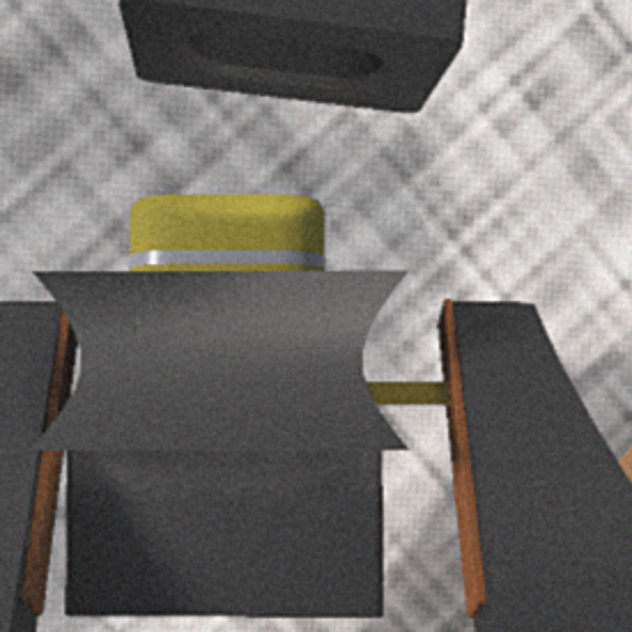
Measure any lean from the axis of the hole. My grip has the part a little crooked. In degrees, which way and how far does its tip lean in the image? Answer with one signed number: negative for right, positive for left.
6°
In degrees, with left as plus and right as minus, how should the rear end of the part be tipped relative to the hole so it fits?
+6°
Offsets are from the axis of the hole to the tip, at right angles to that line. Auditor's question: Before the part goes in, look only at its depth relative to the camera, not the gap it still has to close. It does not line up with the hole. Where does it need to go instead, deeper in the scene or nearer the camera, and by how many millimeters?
Nearer the camera, 0.9 mm
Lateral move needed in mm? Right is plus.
3.6 mm
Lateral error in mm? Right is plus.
-3.6 mm
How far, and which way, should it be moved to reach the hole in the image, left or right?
3.6 mm right
